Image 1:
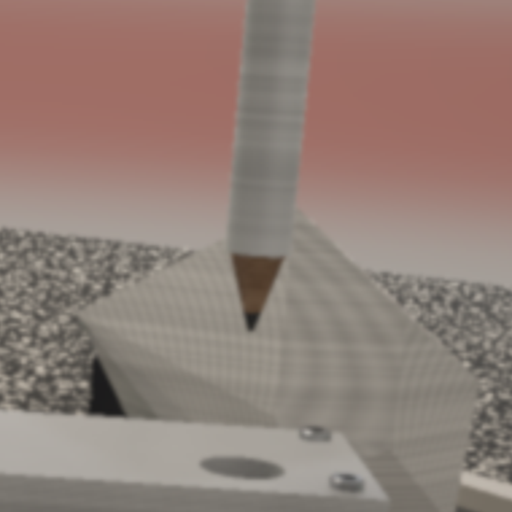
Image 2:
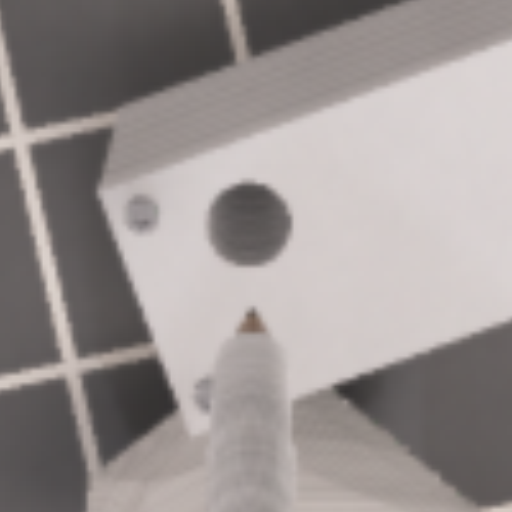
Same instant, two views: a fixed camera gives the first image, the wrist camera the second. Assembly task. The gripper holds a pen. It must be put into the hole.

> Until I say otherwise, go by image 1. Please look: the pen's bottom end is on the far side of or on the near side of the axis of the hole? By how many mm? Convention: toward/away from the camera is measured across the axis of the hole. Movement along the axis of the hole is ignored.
Far side, 0.1 mm
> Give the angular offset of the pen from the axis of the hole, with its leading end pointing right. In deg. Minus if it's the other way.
0
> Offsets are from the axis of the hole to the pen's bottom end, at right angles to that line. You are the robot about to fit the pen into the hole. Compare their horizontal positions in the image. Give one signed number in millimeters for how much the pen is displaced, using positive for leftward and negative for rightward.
+0.7 mm
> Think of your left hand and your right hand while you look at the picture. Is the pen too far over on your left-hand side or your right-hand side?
It's too far over on the left-hand side.
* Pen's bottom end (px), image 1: [250, 330]
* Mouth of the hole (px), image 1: [242, 467]
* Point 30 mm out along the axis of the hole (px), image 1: [259, 281]
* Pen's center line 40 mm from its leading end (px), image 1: [274, 71]
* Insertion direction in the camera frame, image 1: [-0.06, 0.98, 0.21]
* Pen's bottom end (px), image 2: [252, 311]
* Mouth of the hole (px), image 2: [248, 224]
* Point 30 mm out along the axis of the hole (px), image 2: [246, 348]
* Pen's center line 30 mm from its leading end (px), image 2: [250, 469]
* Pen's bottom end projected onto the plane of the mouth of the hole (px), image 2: [253, 224]
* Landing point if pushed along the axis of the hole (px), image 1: [237, 467]
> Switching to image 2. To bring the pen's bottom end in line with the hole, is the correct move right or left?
Left
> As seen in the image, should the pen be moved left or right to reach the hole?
Left
